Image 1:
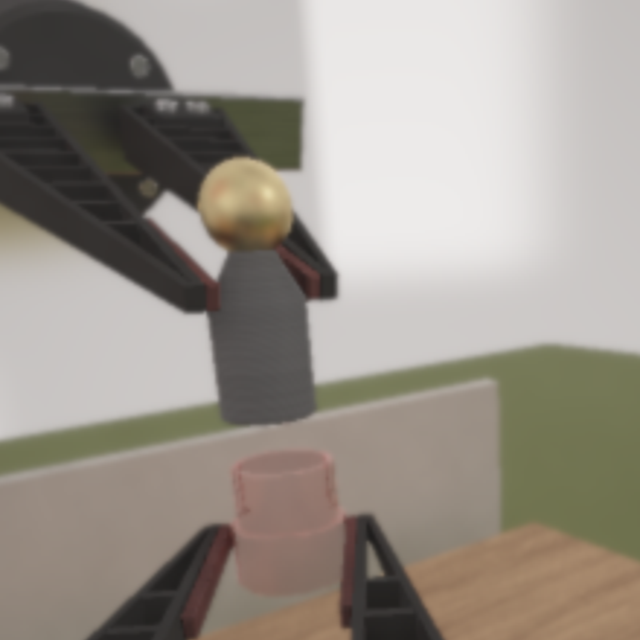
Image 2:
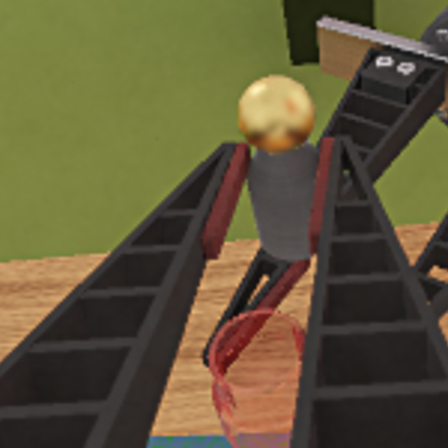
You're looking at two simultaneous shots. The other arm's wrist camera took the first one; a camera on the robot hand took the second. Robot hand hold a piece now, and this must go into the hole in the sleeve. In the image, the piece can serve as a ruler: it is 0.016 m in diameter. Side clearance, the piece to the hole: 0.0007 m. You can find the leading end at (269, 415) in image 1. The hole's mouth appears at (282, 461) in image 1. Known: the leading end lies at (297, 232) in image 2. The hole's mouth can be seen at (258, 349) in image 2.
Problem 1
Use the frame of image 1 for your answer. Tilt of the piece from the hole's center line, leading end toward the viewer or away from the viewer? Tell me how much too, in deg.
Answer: 1 degree away
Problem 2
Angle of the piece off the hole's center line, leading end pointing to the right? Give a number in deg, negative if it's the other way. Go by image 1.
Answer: 0
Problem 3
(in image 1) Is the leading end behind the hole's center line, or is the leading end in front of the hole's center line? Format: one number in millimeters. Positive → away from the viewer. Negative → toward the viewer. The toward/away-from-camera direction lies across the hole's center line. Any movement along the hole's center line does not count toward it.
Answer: -20.8
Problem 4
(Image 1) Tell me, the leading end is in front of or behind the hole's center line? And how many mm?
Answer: 20.8 mm in front
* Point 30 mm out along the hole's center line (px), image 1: (264, 306)
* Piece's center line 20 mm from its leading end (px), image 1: (255, 292)
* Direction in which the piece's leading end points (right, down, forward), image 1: [0.05, 0.95, 0.32]
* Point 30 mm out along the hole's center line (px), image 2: (232, 256)
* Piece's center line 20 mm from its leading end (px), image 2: (285, 164)
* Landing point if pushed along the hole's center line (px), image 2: (304, 272)
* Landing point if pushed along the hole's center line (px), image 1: (278, 492)
